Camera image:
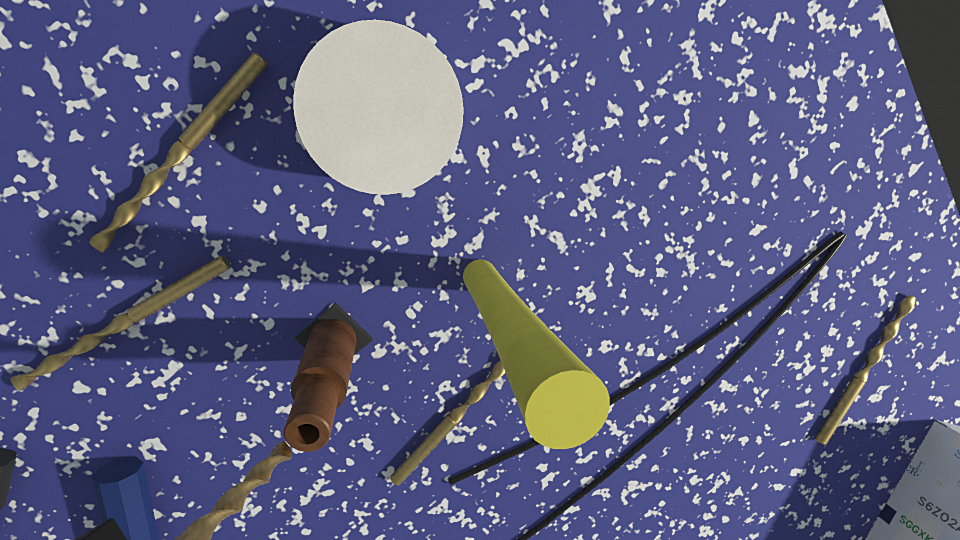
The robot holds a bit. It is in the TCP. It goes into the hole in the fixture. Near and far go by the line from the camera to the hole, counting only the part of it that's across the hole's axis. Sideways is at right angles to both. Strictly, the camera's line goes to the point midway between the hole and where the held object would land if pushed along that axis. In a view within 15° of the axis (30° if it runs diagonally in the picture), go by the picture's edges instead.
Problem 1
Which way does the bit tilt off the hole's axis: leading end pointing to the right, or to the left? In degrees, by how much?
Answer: right, 15°

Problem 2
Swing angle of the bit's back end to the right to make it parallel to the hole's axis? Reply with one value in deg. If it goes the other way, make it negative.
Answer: 15

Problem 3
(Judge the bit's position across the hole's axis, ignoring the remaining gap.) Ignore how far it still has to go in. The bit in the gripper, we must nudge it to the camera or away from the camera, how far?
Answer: To the camera, 3.8 mm.

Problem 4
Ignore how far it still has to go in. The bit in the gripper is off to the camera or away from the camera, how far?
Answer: Away from the camera, 3.8 mm.

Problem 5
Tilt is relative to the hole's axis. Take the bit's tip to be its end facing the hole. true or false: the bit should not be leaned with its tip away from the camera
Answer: true

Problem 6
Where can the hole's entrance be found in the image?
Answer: (307, 434)

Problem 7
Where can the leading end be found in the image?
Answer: (286, 449)

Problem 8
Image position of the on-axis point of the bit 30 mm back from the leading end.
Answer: (220, 514)

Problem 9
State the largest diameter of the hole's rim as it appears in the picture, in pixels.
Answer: 25 px

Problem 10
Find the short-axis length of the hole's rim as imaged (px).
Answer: 20 px

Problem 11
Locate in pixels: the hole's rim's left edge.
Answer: (294, 431)

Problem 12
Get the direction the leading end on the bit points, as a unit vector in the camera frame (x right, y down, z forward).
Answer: [0.03, -0.05, 1.00]

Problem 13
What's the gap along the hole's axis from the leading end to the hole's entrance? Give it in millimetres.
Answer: 2.3 mm

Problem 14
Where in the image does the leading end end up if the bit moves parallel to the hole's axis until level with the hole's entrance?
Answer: (288, 443)

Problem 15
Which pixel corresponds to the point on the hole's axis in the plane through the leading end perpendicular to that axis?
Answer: (305, 440)
